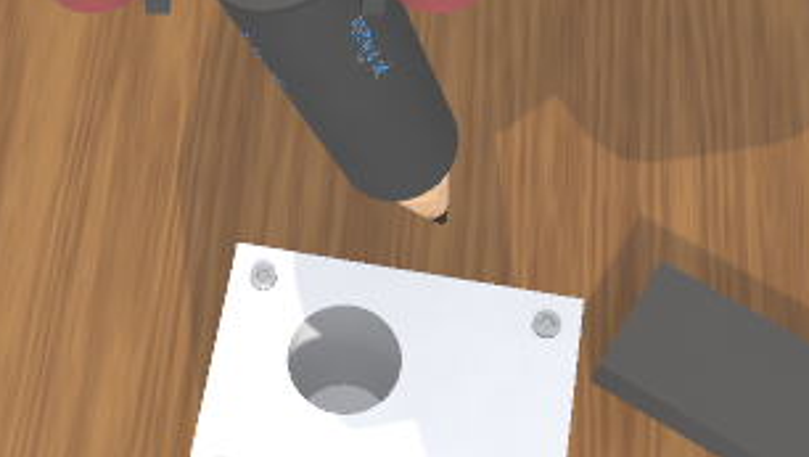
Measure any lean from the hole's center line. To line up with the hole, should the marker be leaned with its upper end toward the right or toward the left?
Its upper end should be leaned toward the right.
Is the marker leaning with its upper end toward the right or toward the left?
Its upper end is leaning toward the left.
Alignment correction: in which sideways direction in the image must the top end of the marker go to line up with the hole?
Right
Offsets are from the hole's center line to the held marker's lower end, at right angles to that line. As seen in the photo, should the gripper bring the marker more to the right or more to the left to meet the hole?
It should bring it more to the left.
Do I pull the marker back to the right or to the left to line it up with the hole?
left
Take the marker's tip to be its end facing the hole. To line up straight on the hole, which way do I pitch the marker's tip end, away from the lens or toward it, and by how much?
Toward the lens, 8°
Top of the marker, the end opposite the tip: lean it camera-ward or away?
Away
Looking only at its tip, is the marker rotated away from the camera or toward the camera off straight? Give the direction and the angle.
Away from the camera, 8°
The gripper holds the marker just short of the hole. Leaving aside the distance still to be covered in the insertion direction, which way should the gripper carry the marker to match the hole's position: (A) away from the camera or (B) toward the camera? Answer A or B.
B
